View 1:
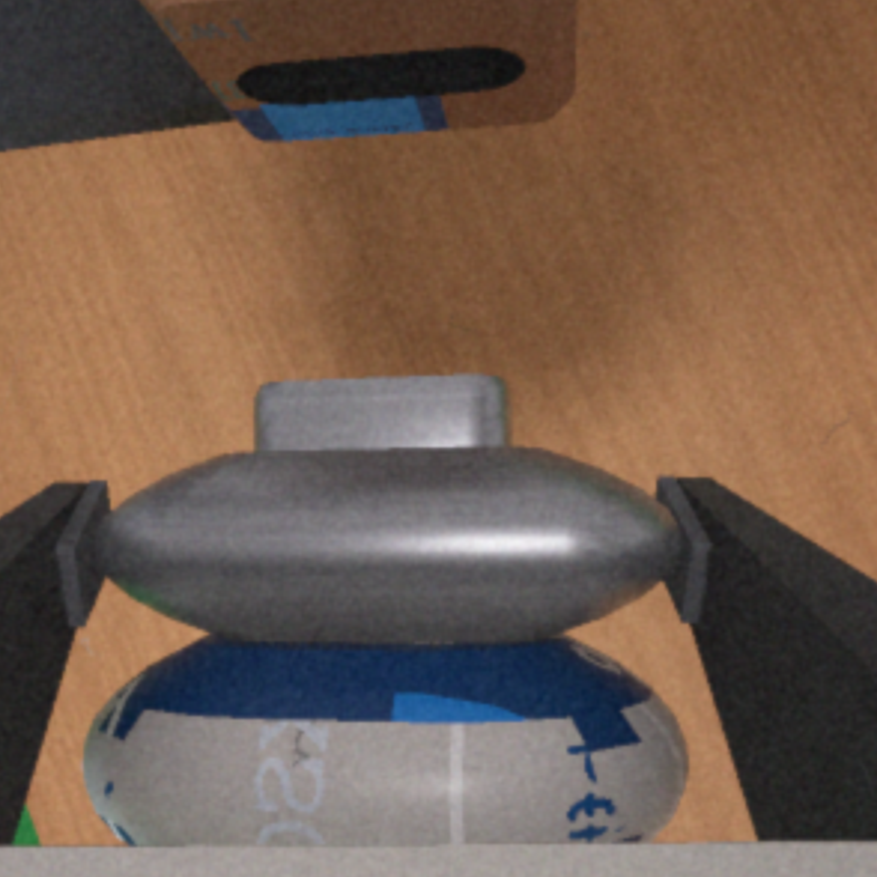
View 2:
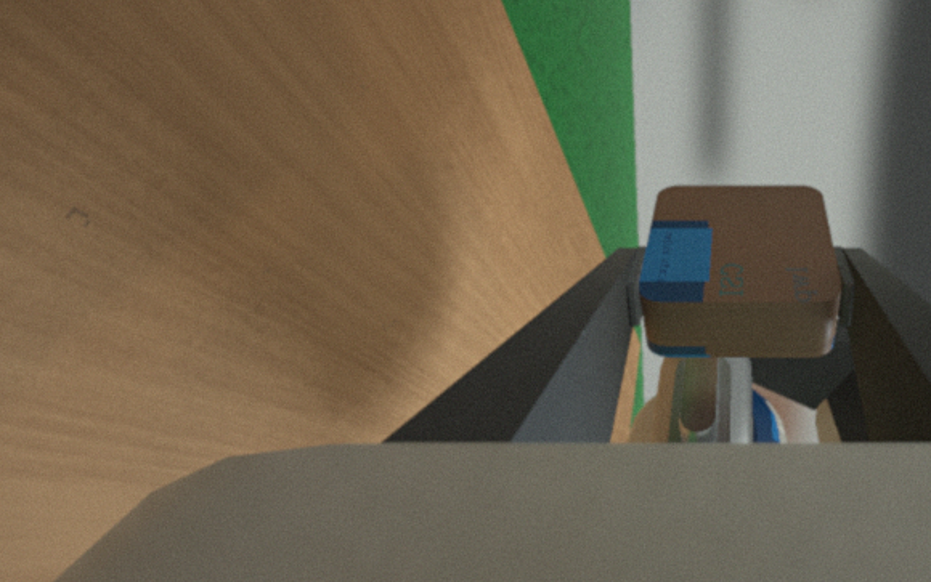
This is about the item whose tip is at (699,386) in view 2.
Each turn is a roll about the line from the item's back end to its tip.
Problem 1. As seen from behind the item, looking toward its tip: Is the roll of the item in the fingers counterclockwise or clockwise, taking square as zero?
Counterclockwise
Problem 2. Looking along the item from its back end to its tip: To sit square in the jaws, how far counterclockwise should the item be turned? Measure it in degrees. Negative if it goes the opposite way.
-9
